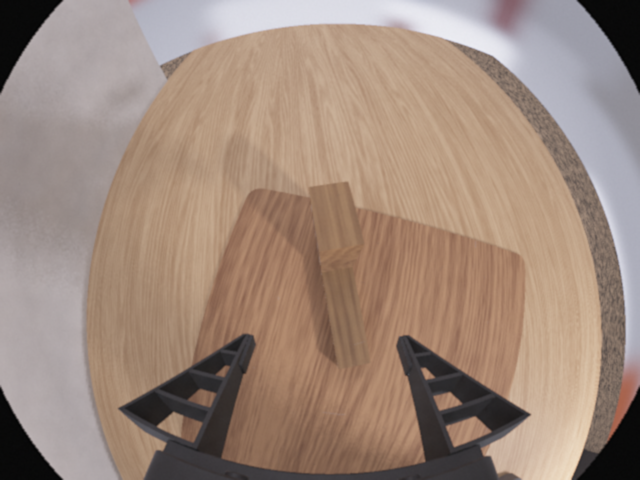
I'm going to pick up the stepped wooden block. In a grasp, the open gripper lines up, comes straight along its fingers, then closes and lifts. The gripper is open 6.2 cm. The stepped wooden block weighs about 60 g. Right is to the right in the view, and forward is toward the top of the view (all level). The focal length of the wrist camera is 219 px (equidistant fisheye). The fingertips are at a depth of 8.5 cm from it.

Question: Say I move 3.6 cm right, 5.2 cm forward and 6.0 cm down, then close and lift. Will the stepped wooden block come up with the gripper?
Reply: No
